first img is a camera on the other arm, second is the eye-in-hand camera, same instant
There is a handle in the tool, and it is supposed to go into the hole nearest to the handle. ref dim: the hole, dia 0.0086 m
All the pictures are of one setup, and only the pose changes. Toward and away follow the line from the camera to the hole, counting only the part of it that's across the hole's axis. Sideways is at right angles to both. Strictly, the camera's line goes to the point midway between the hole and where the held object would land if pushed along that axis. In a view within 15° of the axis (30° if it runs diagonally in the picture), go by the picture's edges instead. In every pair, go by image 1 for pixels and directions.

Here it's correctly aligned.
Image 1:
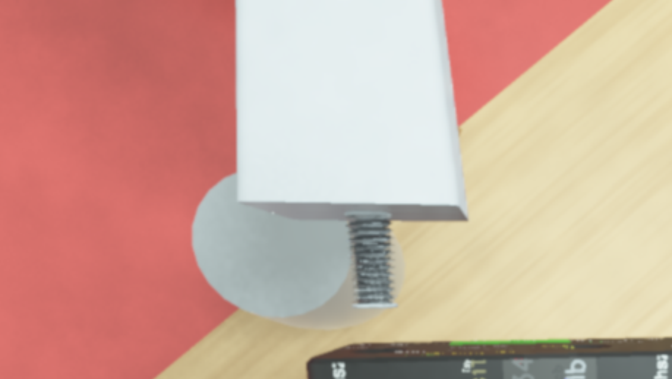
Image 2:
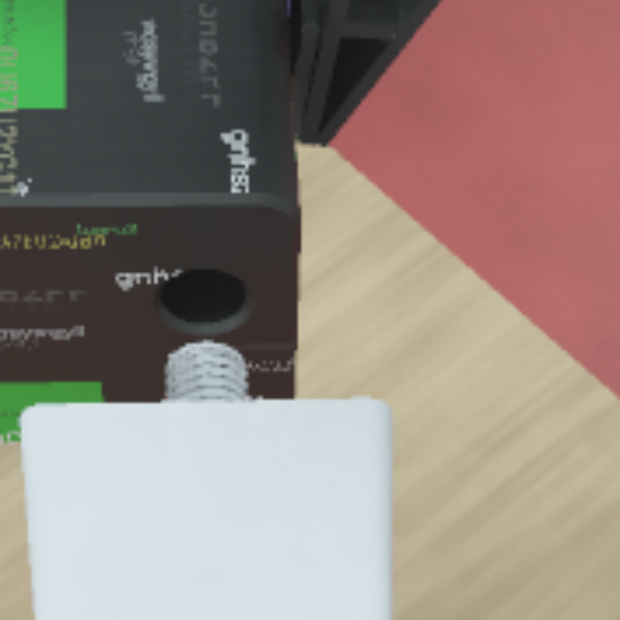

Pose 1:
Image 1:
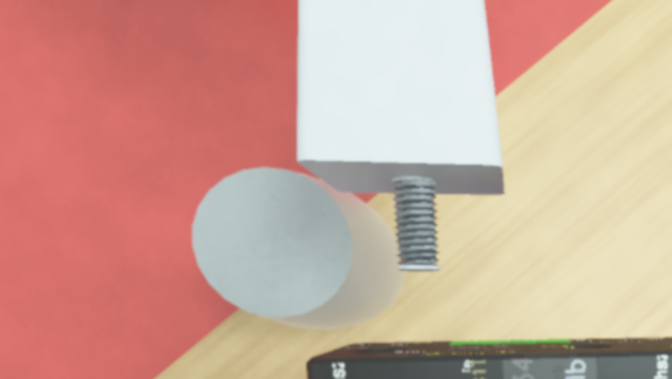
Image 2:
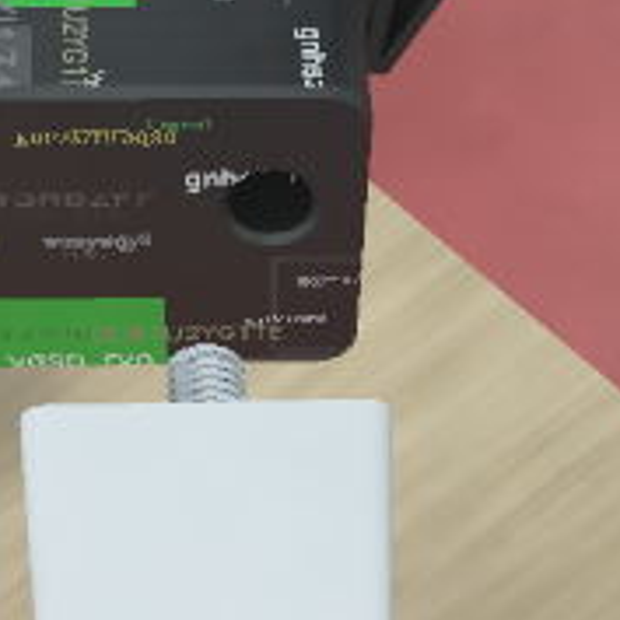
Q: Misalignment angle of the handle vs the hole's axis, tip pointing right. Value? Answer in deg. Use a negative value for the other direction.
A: 0
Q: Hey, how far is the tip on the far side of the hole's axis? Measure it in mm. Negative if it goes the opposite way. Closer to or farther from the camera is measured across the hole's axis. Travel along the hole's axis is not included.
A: +5.7
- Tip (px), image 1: (419, 270)
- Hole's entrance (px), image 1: (378, 350)

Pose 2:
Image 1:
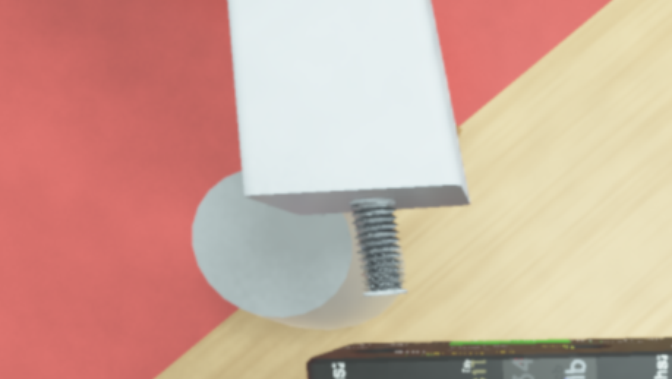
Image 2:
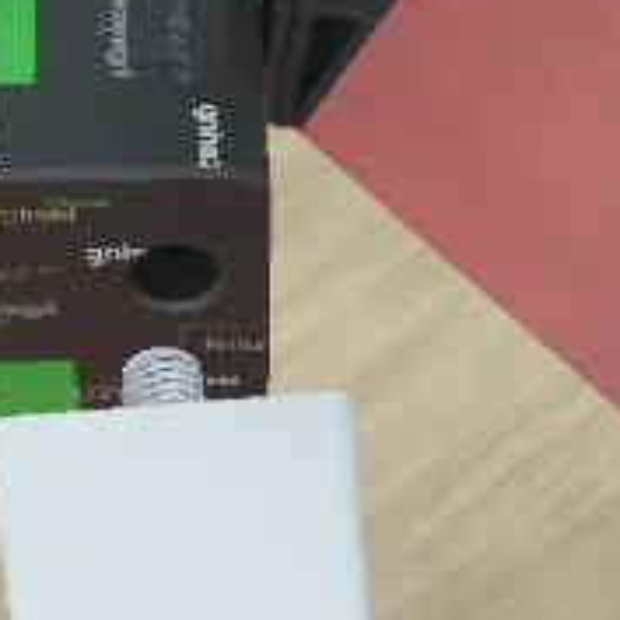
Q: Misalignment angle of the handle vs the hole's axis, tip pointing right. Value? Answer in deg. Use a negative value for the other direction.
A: +4
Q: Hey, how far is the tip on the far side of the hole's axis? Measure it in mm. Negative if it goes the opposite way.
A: +1.5
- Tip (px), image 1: (385, 294)
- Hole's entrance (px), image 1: (378, 350)

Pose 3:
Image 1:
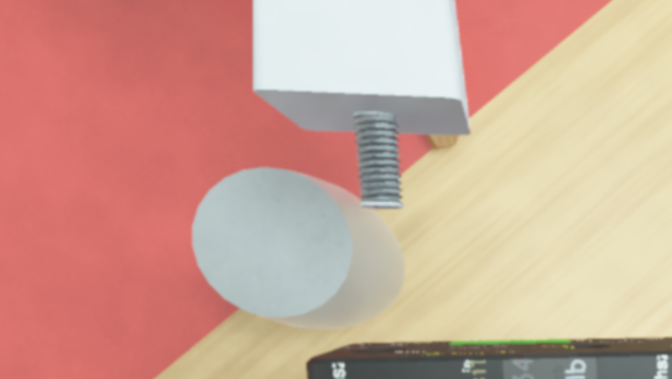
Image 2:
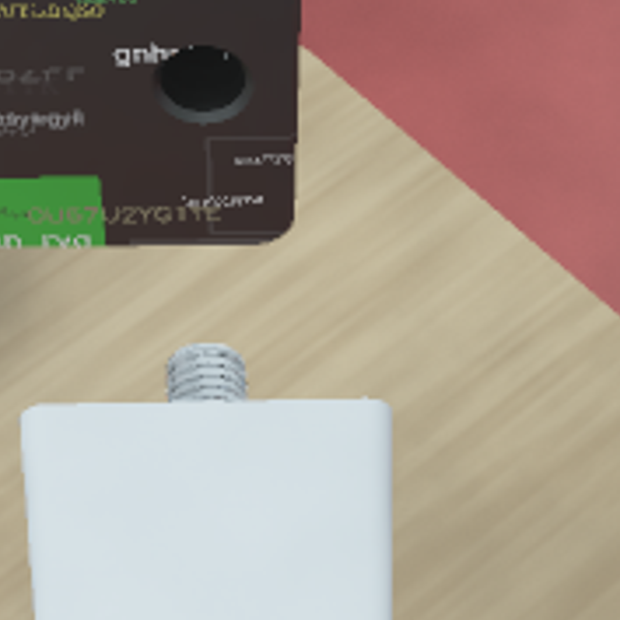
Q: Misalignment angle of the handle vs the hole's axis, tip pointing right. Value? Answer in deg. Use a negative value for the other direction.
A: 0
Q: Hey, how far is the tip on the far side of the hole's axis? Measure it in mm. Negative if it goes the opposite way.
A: +10.4
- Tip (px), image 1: (382, 207)
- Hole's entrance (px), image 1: (378, 350)

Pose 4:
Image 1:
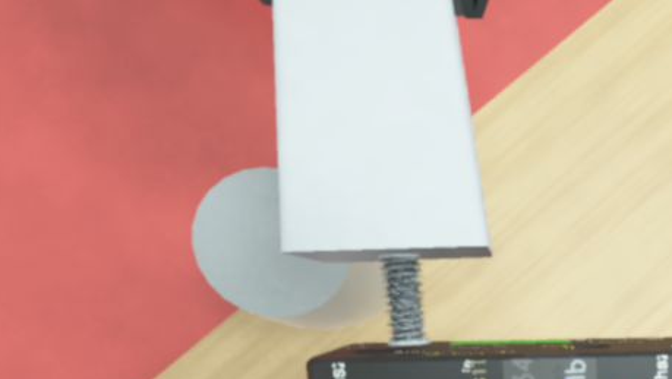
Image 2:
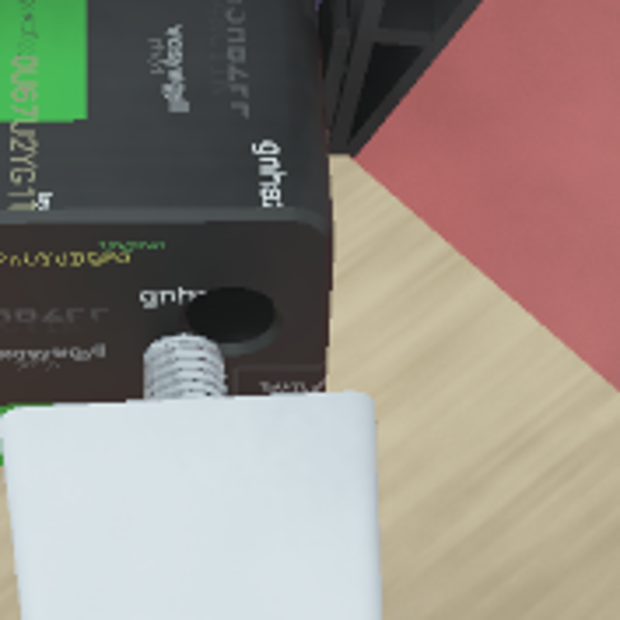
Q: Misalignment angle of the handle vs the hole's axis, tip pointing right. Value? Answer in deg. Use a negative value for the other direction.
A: +2
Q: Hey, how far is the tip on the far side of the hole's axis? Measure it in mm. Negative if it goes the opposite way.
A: +3.6
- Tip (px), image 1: (409, 344)
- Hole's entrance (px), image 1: (378, 350)

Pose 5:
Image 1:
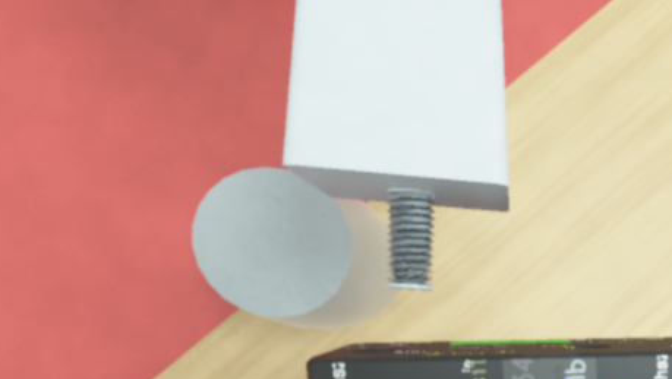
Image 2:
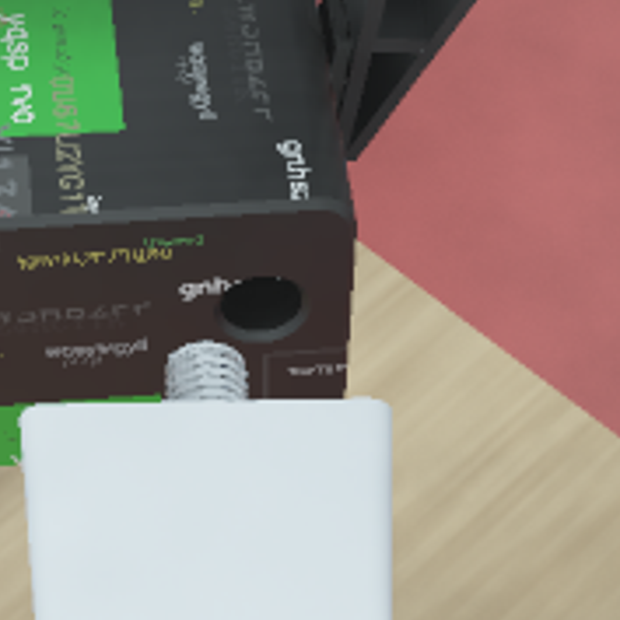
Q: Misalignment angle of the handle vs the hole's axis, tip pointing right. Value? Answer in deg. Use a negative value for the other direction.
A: -4
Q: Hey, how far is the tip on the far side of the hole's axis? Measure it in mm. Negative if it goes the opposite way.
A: -6.1
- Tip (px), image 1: (410, 288)
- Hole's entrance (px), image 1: (378, 350)
